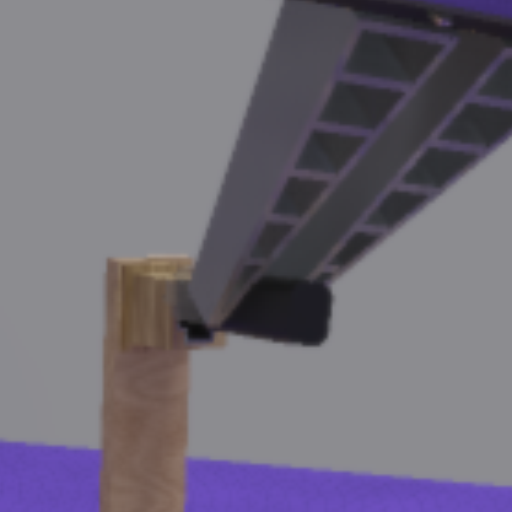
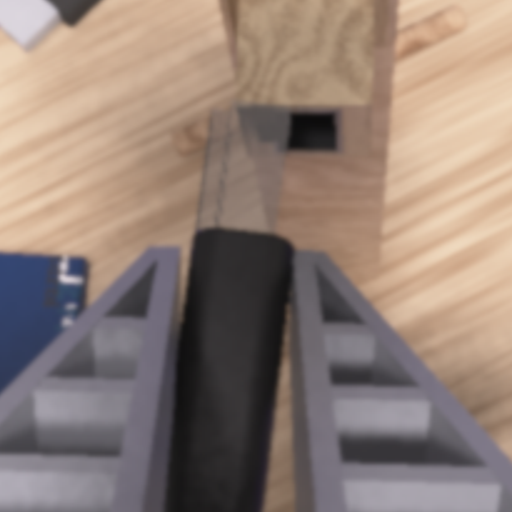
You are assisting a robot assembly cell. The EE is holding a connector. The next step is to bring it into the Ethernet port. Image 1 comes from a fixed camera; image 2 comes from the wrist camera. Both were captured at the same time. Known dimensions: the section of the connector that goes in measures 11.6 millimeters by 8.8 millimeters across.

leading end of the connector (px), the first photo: (185, 293)
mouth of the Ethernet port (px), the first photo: (200, 314)
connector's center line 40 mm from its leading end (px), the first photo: (286, 310)
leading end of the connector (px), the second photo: (260, 121)
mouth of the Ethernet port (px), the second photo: (306, 132)
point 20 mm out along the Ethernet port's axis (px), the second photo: (303, 296)
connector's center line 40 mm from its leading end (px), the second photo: (215, 469)
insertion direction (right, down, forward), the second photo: [0.03, -0.97, 0.22]
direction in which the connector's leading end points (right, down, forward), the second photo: [0.12, -0.97, 0.21]
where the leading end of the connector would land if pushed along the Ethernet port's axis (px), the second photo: (260, 116)
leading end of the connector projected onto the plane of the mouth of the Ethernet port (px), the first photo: (183, 293)

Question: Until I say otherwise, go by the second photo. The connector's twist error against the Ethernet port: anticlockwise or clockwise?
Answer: The twist error is clockwise.

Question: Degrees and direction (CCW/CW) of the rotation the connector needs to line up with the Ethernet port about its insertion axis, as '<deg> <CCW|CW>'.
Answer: 6 CCW

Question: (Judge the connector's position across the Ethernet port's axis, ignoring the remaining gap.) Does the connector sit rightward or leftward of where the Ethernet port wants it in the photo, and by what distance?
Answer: Leftward, 5.4 mm

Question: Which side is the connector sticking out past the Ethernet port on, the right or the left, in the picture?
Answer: left

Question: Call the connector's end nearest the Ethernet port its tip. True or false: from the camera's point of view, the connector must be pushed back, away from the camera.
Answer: True

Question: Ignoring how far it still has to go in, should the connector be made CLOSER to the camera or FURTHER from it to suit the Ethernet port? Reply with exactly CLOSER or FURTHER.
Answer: FURTHER

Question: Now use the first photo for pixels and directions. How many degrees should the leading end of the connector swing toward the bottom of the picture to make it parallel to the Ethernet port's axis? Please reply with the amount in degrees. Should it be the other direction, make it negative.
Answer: 1
